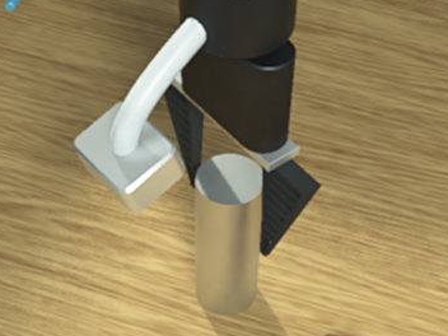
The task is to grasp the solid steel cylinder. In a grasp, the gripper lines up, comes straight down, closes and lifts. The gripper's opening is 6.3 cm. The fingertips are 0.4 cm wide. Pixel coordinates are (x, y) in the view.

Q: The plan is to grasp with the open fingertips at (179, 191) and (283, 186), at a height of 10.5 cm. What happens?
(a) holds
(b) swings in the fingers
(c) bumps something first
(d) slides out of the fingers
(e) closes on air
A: a
